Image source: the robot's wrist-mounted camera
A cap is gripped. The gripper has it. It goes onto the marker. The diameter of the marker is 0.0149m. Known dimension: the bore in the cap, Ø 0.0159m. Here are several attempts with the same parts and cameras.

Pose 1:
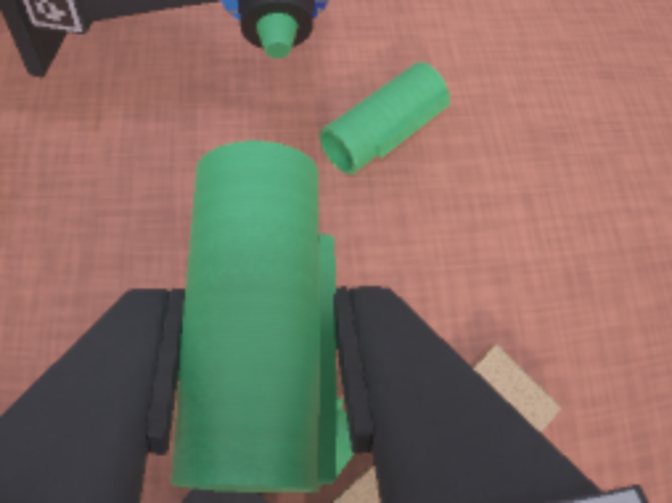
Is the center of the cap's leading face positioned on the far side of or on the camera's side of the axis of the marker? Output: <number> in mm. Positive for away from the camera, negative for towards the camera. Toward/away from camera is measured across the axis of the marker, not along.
0.5
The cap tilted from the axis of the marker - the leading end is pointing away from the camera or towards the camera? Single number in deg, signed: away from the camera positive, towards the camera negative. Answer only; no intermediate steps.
0
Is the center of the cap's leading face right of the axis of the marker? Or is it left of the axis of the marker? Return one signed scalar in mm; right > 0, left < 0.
-3.8
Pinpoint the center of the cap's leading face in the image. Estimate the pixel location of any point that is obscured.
[257, 172]
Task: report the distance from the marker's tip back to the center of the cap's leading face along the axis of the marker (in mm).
24.2 mm

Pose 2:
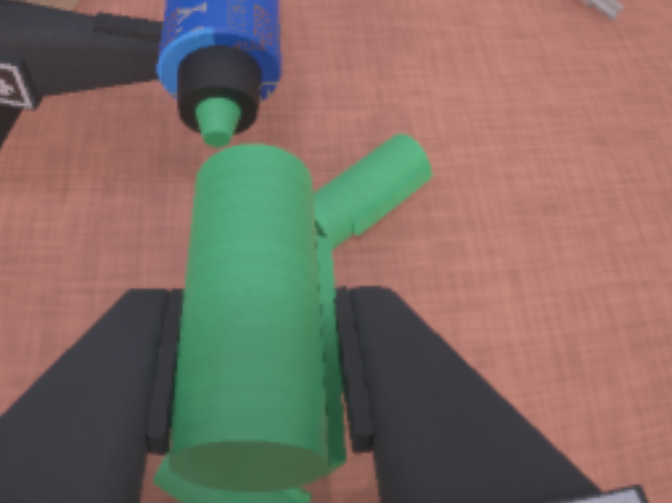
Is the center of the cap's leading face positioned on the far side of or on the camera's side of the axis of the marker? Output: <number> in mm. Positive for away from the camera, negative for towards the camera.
6.4
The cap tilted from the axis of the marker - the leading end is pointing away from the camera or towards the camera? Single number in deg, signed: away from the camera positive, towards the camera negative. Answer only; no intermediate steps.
11
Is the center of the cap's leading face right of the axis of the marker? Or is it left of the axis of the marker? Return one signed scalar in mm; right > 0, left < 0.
6.1
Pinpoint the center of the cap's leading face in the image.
[253, 185]
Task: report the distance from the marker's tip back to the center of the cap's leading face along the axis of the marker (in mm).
4.6 mm

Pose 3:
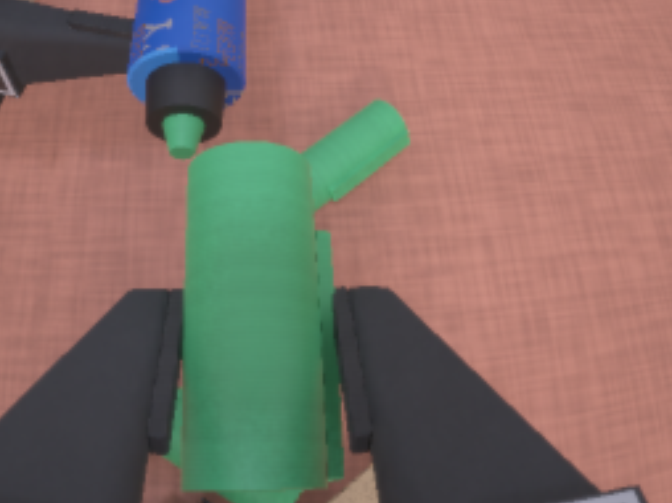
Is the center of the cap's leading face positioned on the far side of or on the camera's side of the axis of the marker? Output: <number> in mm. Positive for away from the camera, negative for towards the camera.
-7.7
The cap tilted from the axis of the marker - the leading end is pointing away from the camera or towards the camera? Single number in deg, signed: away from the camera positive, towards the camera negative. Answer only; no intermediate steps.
0
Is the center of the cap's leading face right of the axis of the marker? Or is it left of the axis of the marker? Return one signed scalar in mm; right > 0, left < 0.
11.1
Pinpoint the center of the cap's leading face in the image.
[249, 171]
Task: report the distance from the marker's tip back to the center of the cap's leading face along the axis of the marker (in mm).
7.2 mm

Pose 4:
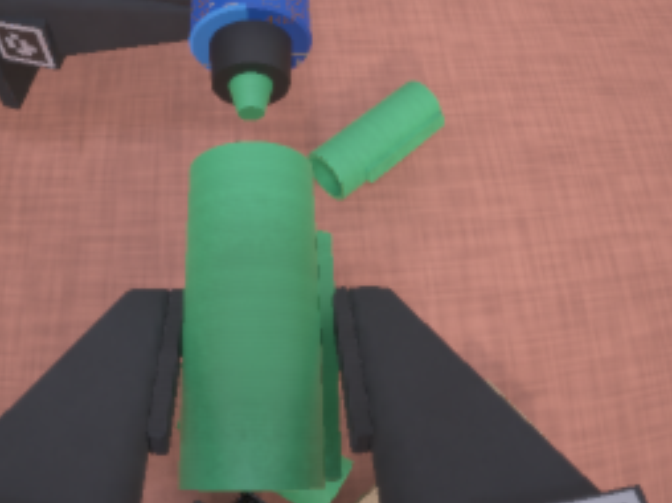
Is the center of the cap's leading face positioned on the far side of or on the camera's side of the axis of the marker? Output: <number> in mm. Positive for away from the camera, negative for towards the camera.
0.0
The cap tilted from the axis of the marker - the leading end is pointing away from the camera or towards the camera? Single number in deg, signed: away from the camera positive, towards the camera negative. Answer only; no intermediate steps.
0
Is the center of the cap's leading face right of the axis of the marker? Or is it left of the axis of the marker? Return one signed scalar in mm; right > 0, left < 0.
0.0
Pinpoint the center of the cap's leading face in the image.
[251, 171]
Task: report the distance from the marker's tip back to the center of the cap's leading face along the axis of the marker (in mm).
10.6 mm

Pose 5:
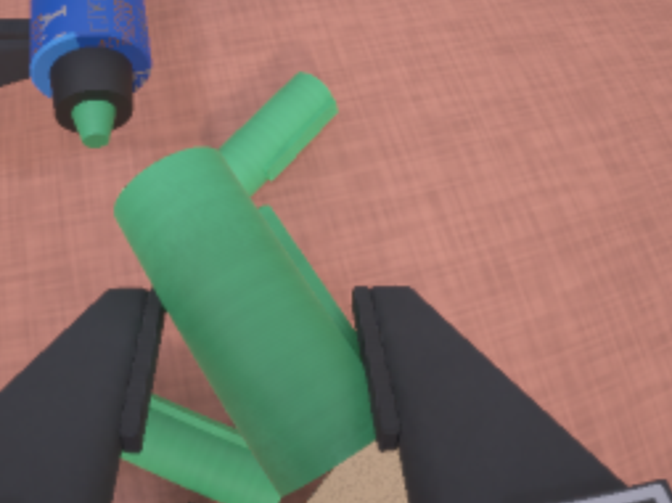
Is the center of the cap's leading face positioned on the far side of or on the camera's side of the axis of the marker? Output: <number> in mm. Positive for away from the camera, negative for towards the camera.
-1.4
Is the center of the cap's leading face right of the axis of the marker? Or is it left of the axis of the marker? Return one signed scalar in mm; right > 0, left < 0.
10.7
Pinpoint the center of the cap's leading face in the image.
[168, 186]
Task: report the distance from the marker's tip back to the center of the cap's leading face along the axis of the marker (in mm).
10.5 mm

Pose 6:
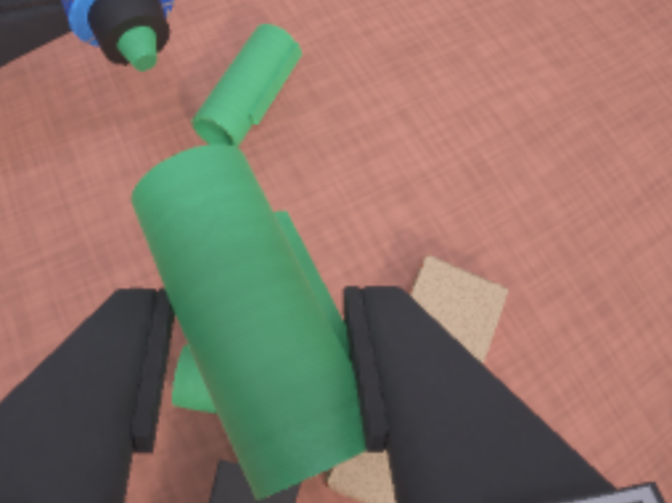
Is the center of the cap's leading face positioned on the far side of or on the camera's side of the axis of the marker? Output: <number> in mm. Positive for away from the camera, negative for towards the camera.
-3.5
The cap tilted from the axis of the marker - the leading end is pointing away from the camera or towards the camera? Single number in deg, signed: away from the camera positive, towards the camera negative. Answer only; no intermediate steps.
0
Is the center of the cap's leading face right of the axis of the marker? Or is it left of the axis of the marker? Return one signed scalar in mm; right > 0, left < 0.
-1.1
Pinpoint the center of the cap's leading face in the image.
[188, 180]
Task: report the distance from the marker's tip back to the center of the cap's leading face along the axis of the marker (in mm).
27.3 mm

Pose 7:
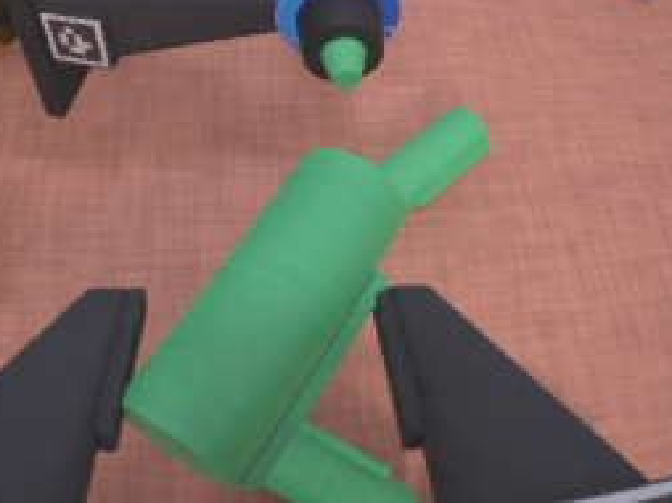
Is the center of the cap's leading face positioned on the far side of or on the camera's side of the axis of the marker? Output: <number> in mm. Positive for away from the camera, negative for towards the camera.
11.8
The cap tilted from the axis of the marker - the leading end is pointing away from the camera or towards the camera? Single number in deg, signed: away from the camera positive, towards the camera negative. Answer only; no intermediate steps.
8
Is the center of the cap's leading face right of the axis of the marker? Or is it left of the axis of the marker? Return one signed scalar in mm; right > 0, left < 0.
-1.3
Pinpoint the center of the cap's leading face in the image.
[351, 191]
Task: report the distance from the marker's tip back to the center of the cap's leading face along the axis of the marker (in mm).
13.1 mm

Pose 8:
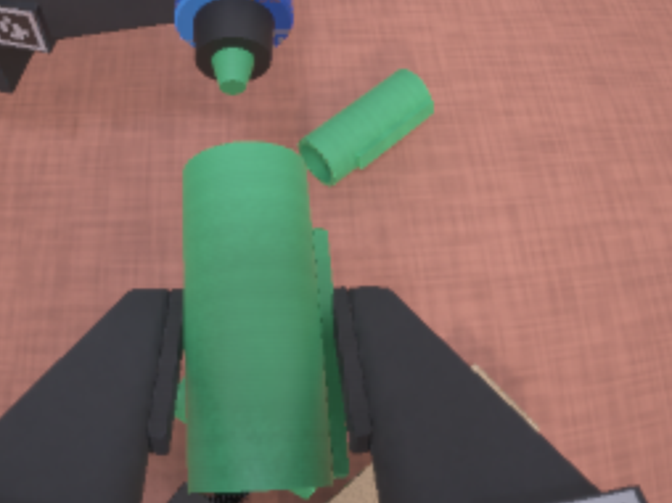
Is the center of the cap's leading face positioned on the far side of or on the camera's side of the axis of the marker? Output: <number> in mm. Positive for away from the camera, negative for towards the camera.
-0.1
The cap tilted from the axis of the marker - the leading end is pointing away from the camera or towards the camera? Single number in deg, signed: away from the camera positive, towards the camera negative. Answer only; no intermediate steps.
-1
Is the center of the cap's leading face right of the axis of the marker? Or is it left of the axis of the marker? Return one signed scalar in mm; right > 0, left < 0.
2.0
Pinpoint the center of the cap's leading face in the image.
[244, 171]
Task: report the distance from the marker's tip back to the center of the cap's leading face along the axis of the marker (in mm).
15.9 mm
